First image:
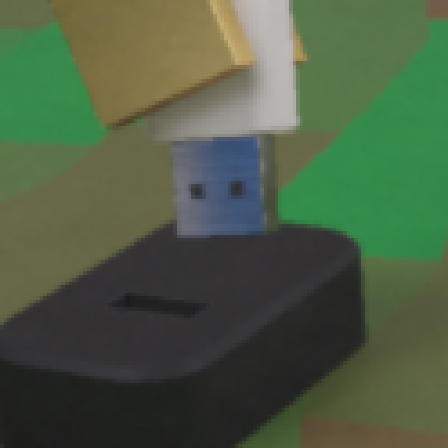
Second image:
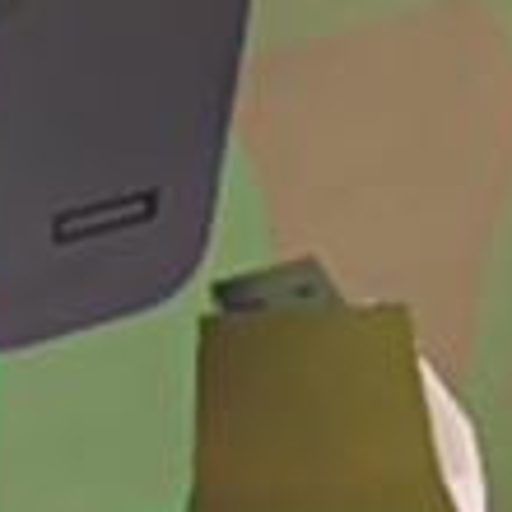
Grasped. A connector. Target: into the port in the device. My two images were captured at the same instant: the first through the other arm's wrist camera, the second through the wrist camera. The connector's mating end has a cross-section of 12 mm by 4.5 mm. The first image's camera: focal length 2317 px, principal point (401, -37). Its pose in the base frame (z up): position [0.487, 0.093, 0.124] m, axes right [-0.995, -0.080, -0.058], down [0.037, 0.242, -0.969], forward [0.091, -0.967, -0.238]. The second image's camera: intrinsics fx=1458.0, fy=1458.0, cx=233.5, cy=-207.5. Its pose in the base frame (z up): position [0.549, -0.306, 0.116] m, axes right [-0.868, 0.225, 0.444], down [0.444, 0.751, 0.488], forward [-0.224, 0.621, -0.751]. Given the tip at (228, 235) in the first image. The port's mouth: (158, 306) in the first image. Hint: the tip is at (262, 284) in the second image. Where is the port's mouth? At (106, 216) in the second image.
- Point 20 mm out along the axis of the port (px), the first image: (144, 155)
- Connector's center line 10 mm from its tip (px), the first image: (223, 153)
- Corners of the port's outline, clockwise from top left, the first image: (105, 307), (128, 292), (211, 305), (189, 320)
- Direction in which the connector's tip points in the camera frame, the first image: [0.07, 1.00, -0.05]
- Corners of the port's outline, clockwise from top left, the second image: (53, 213), (162, 185), (157, 219), (50, 248)
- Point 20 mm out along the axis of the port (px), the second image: (184, 360)
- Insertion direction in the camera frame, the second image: [-0.44, -0.49, 0.75]
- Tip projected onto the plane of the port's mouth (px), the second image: (213, 205)
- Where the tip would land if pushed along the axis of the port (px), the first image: (236, 328)

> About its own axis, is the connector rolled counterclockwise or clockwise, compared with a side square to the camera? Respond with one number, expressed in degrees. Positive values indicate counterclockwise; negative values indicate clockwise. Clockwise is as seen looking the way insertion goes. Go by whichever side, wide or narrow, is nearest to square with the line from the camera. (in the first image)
-27

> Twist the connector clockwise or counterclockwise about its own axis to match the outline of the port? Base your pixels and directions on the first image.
Clockwise

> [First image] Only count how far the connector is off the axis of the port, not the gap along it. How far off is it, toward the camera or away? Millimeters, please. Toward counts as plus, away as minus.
+9.9 mm

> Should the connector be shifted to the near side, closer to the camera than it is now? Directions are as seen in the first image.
No

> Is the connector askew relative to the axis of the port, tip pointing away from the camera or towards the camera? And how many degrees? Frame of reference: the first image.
17° towards
